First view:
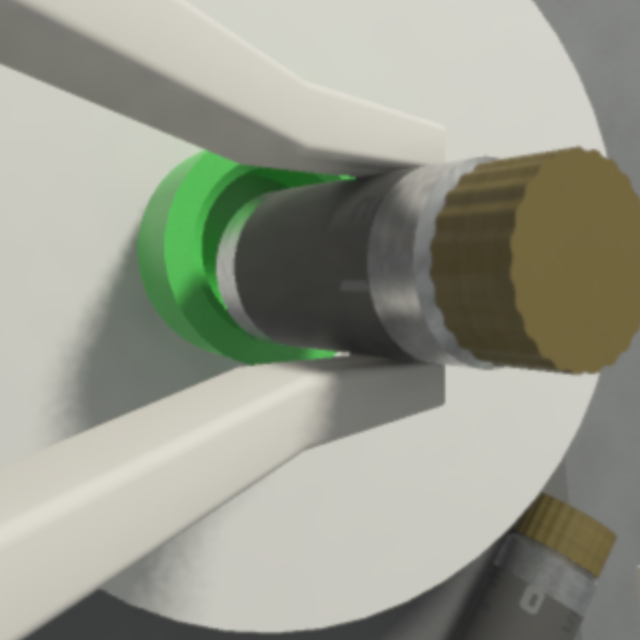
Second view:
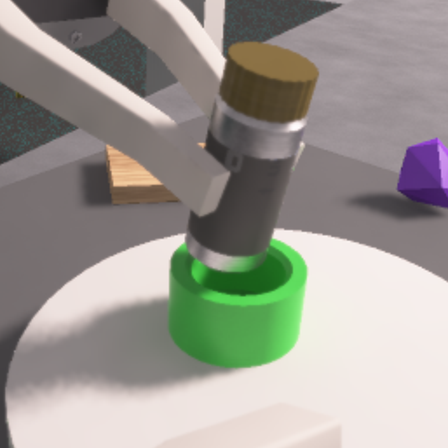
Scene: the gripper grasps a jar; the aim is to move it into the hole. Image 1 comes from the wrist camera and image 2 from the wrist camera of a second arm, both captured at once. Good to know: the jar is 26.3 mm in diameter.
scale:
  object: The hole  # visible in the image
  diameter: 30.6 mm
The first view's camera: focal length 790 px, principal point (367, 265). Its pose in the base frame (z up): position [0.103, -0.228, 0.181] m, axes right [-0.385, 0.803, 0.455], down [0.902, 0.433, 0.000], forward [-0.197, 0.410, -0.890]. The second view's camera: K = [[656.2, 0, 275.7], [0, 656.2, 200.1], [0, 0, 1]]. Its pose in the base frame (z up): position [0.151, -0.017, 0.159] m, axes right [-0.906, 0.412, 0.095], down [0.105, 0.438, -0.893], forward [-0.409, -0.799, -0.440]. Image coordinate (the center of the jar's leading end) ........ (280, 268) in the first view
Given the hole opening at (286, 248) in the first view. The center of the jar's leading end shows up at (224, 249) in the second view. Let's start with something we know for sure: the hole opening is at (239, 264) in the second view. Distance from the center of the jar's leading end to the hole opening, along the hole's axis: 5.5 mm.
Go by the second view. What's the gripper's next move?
Swing the jar's back end 8° left and 6° to the far side, pivoting on its leading end. Shift the jar 4.9 mm right. Then slide it straight in.
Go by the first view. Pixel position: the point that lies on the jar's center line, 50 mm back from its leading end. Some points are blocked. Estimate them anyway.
(490, 263)
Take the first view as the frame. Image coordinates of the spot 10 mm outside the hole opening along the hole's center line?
(308, 246)
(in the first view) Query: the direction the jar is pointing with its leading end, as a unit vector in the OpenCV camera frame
[-0.61, 0.01, 0.79]
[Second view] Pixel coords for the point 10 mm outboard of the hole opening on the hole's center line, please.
(241, 237)
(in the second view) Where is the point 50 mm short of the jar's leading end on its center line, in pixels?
(261, 109)
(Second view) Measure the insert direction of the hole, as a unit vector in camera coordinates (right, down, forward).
[-0.10, 0.89, 0.44]
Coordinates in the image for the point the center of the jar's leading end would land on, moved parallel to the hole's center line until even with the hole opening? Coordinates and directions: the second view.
(223, 264)
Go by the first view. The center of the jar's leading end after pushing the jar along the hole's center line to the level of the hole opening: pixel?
(269, 268)
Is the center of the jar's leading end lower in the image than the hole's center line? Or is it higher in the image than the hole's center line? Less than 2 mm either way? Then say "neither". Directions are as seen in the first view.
Lower
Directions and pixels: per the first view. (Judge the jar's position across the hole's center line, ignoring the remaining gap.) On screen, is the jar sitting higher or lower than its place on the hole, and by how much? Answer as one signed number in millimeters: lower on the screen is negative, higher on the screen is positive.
-3.5 mm
